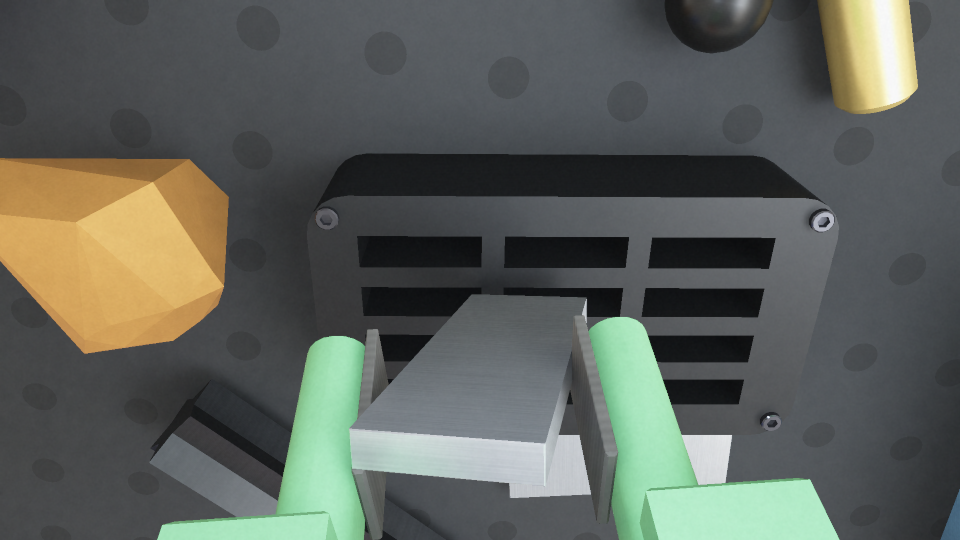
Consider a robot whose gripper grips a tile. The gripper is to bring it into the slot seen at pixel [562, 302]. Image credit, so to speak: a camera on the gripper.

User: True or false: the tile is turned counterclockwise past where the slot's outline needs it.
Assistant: True
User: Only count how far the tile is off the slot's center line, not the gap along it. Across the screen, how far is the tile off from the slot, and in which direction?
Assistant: 8.6 mm to the left
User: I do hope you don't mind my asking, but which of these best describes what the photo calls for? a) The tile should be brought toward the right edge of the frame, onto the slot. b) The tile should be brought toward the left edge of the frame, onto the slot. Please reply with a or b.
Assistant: a
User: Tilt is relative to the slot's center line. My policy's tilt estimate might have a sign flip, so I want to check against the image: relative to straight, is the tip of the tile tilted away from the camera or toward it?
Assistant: The tip is tilted away from the camera.
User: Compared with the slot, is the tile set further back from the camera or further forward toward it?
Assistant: Further forward
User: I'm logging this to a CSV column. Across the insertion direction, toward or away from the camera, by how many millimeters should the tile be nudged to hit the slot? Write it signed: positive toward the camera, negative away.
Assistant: -4.4
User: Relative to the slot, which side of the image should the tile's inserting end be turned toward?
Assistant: Left
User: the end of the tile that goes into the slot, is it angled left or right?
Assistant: right
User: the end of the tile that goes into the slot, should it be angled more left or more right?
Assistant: left
